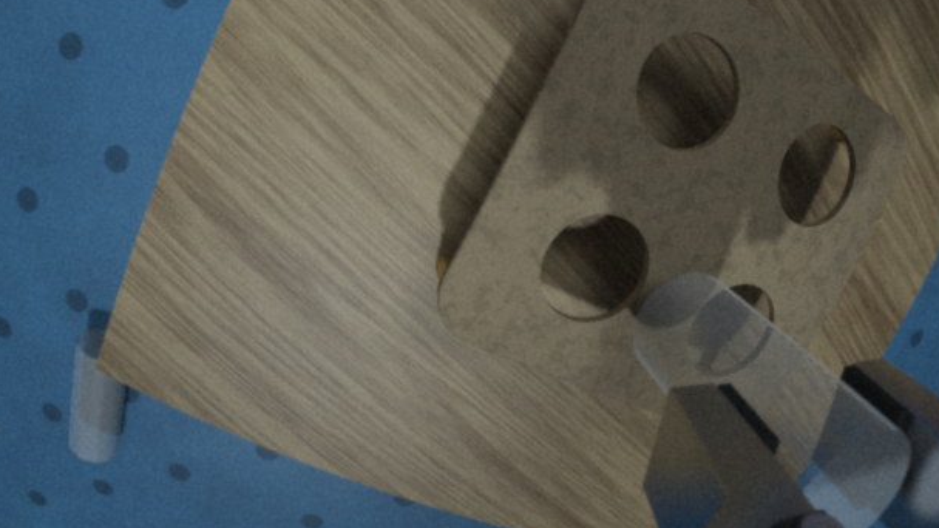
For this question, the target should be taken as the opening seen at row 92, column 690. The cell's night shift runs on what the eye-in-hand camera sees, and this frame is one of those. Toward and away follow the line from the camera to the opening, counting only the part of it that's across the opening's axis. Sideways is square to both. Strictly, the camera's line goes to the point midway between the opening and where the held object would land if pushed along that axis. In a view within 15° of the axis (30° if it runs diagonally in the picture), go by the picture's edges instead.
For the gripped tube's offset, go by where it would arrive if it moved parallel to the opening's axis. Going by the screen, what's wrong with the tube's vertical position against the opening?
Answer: It's low
